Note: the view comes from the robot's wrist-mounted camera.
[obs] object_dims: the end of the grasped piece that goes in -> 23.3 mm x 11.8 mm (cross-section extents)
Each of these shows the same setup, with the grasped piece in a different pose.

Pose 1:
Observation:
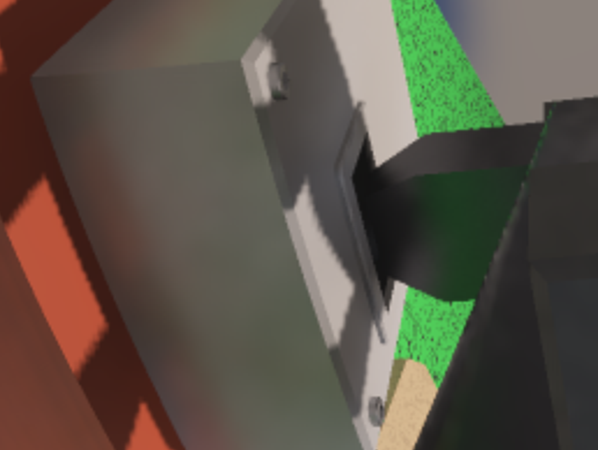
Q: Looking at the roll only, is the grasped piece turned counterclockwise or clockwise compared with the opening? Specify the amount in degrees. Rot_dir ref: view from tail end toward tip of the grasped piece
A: 0°

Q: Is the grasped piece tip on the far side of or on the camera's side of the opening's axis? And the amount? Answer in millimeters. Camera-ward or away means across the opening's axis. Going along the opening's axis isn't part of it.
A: 0 mm

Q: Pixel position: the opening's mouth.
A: (377, 223)

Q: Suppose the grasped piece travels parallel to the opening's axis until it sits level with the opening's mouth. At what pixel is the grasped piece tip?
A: (377, 223)

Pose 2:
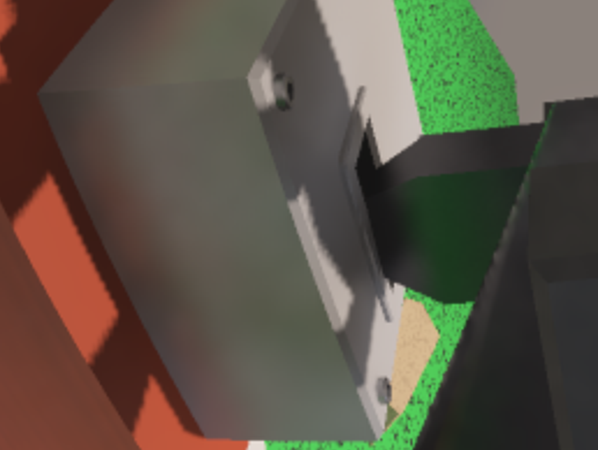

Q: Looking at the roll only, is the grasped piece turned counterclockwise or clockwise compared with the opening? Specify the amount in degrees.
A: 5° clockwise

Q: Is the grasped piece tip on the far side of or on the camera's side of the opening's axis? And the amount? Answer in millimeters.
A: 4 mm to the camera's side

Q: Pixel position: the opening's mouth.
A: (380, 205)

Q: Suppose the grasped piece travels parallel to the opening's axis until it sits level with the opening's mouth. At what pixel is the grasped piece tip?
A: (375, 225)

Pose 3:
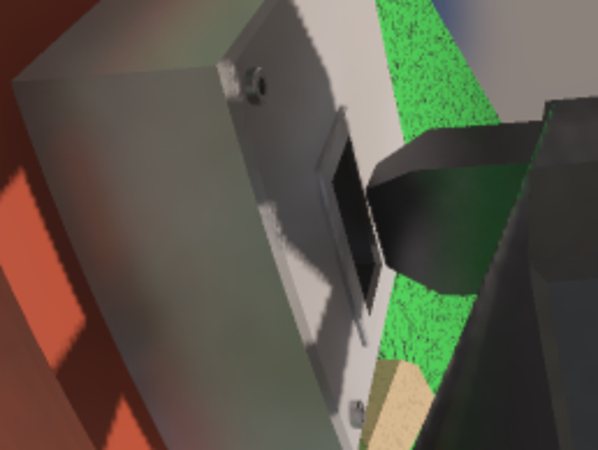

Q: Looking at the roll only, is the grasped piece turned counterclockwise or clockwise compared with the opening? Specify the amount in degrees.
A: 0°

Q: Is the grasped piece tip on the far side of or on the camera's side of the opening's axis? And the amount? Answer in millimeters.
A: 3 mm to the far side

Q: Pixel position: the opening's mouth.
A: (359, 226)

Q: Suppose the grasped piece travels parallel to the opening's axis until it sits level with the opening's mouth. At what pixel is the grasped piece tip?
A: (362, 217)

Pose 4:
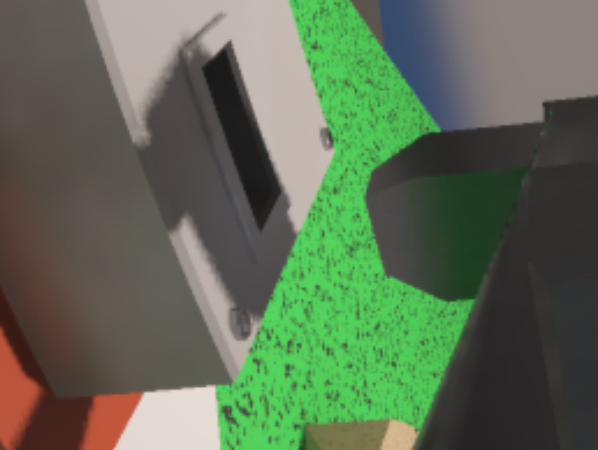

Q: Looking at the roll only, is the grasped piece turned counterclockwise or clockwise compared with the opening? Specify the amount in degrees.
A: 9° counterclockwise

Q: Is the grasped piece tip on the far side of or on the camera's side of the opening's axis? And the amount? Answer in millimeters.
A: 11 mm to the far side

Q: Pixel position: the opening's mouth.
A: (243, 134)

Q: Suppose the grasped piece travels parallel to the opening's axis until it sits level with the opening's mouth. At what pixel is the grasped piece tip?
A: (292, 238)

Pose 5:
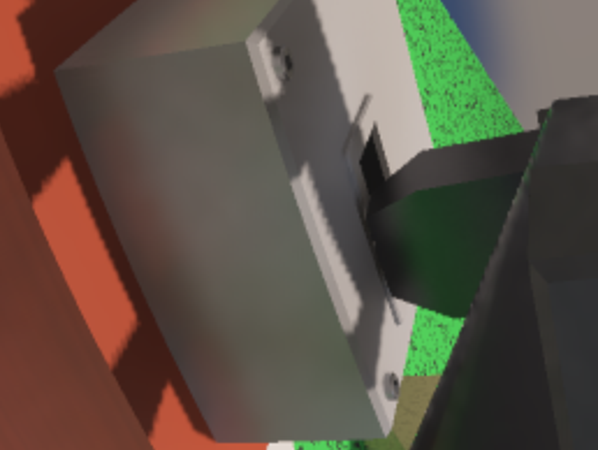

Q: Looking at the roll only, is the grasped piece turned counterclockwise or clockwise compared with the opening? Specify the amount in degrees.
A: 0°

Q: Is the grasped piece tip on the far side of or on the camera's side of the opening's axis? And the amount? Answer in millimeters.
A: 8 mm to the camera's side

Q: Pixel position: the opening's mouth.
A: (387, 208)

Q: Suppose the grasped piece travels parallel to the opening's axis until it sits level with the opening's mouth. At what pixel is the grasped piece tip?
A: (378, 245)

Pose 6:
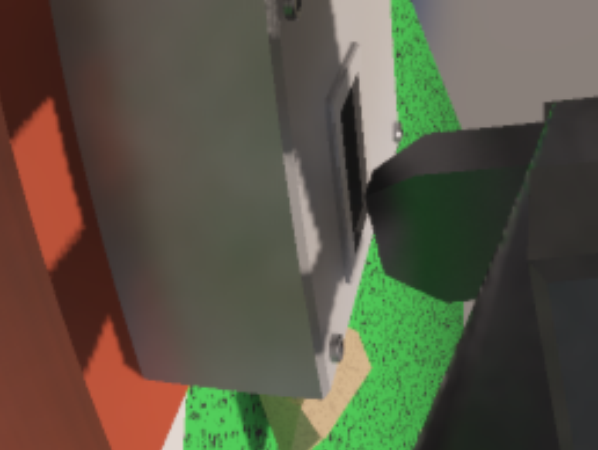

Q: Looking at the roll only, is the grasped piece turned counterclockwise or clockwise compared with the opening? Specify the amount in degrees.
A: 0°

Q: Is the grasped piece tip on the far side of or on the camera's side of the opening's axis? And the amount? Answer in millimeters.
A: 1 mm to the camera's side

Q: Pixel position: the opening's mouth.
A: (356, 163)

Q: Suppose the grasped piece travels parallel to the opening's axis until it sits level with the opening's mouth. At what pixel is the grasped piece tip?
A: (353, 222)

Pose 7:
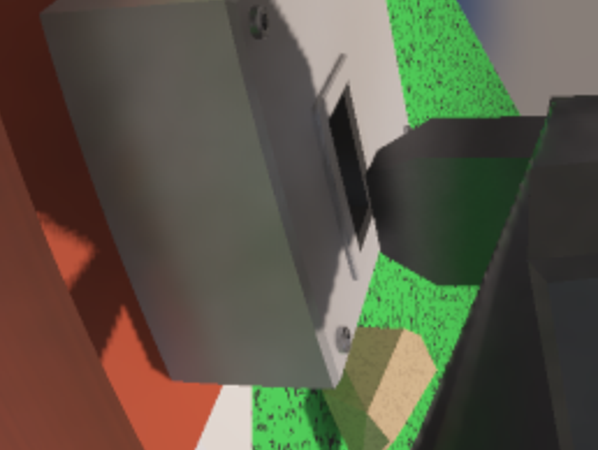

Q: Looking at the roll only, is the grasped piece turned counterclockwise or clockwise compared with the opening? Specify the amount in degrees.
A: 0°

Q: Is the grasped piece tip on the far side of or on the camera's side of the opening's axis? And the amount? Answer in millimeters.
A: 8 mm to the camera's side

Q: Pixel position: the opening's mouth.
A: (353, 167)

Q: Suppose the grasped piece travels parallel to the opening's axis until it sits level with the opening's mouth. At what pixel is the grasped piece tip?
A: (341, 203)
